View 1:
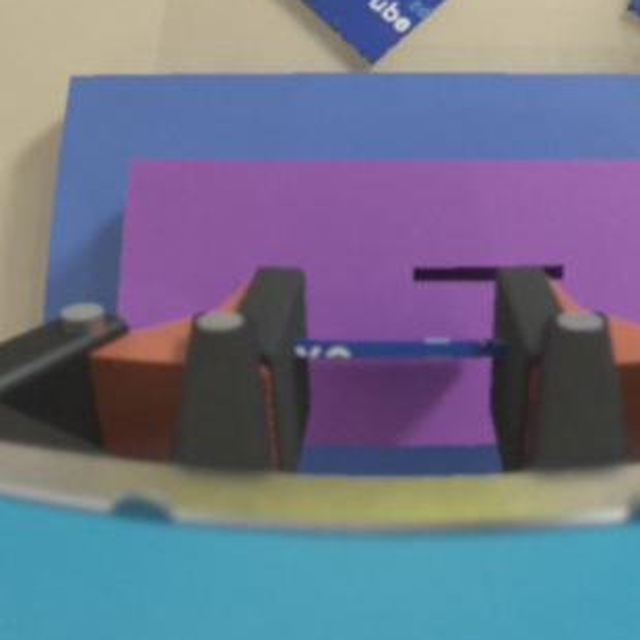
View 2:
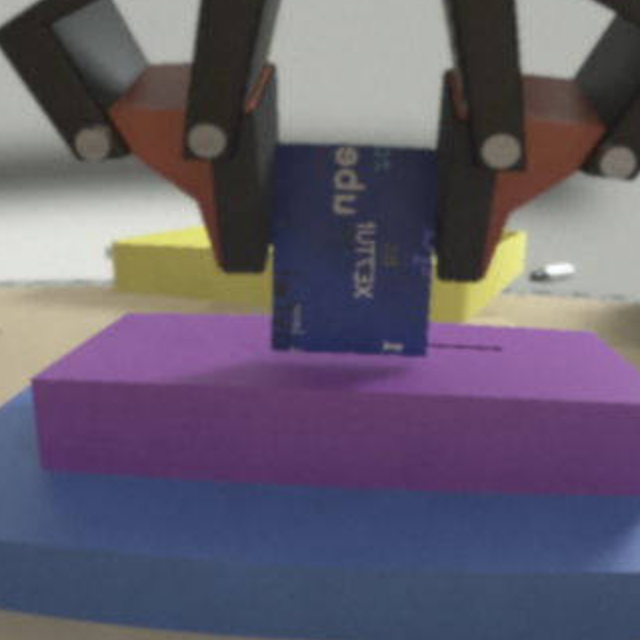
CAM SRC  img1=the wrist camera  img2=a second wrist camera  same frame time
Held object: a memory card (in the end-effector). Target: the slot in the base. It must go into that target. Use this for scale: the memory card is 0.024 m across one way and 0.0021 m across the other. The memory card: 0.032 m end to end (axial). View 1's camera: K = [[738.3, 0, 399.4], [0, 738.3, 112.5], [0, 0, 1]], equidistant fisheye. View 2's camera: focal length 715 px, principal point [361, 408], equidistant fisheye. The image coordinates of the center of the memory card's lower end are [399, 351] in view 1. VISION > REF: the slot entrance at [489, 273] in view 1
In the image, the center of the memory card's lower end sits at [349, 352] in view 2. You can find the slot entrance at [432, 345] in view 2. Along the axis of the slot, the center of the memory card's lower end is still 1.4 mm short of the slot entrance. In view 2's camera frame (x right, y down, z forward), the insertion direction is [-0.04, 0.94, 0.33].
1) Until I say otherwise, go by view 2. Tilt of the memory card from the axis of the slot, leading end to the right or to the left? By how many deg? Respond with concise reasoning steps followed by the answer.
Leading end at [349, 352]
30 mm back along its center line: [356, 157]
If it were straight, that would be at [356, 157]
The difference has a component of 0.0 px to the left
At about 6.79 px/mm, that's 0.0 / 6.79 = 0.0 mm
Its tail end leans asin(0.0 / 30) = 0° that way
Answer: 0°

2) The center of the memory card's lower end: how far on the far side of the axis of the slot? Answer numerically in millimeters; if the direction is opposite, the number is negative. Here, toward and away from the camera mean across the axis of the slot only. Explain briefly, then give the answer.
Leading end at [349, 352], slot at [432, 345]
Gap along the axis ≈ 1.4 mm
Pushed straight in, it lands at [348, 361]
Its miss has a component of 20.2 px nearer to the camera
Scale that way ≈ 1.57 px/mm
Offset = 20.2 / 1.57 = 12.9 mm
Answer: -12.9
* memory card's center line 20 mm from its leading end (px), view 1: [399, 350]
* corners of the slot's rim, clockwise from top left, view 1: [412, 267], [563, 264], [564, 279], [412, 282]
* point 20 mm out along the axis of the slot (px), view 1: [506, 256]
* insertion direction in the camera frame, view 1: [0.00, 0.33, 0.94]
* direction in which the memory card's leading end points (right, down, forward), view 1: [0.00, 0.33, 0.94]
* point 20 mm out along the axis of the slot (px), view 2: [440, 230]
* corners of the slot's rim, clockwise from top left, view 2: [362, 340], [500, 347], [503, 350], [362, 344]
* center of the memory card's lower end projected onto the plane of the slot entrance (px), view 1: [399, 352]

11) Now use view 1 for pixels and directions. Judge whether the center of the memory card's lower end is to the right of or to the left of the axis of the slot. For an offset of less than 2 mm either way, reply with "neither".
left
